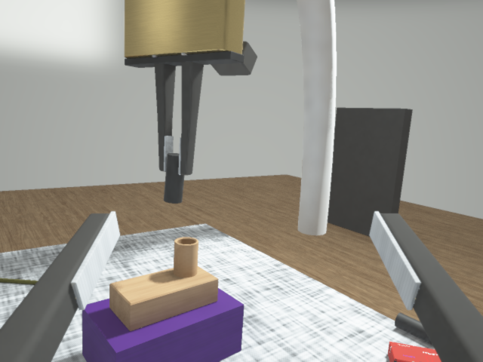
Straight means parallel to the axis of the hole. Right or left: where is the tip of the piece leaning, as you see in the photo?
left
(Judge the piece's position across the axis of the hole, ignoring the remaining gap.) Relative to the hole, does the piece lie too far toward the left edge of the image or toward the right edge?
It lies too far toward the left edge.
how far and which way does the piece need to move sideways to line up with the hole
13 mm right
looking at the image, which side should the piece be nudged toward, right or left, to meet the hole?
right
